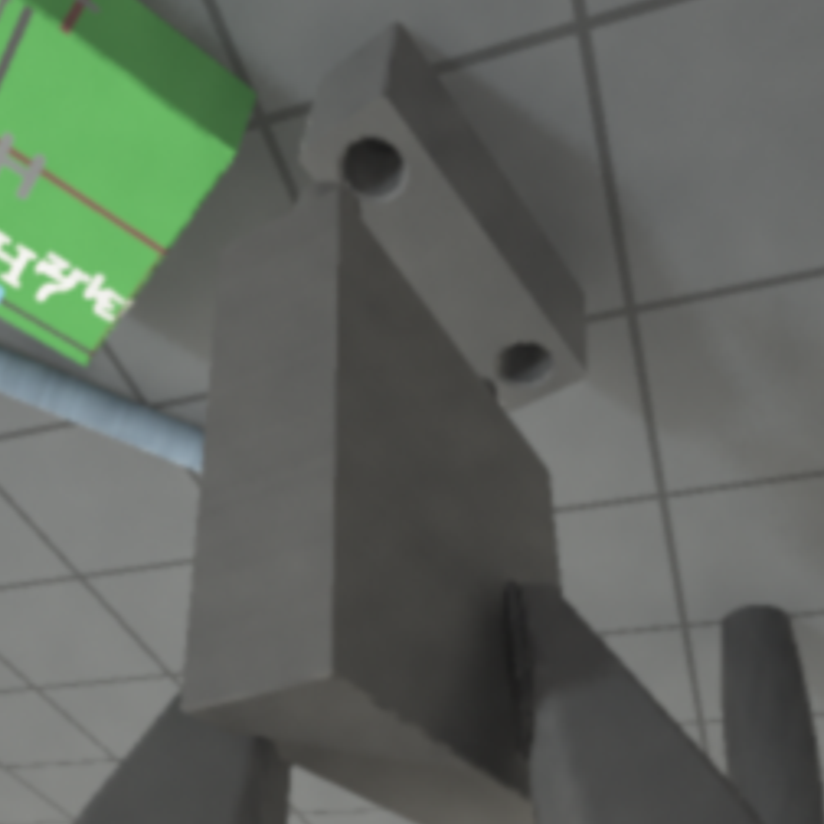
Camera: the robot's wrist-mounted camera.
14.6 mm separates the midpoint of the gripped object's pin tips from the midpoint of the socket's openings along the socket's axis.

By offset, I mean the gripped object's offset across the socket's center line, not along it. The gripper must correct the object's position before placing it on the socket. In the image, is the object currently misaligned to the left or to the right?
To the left
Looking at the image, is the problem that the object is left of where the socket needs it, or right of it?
It's left of it.
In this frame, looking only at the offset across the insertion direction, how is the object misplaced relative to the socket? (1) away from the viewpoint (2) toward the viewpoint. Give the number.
2
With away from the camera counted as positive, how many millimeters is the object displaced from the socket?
-4.0 mm
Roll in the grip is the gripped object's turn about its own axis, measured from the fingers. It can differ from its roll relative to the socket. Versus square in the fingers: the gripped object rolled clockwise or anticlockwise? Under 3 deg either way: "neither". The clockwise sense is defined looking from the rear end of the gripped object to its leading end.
Anticlockwise
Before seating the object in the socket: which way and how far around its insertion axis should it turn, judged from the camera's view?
counterclockwise 7°
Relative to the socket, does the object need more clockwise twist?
No.
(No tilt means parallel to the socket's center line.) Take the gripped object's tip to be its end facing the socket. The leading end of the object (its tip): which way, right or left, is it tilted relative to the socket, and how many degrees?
Left, 7°
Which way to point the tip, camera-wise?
Away from the camera.
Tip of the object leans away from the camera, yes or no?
No
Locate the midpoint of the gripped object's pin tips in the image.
(407, 307)
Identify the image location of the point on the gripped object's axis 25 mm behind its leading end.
(410, 436)
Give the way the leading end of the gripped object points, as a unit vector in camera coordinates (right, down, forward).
[0.00, -0.89, 0.45]
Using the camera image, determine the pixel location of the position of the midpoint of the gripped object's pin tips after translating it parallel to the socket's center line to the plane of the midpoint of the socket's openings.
(415, 250)
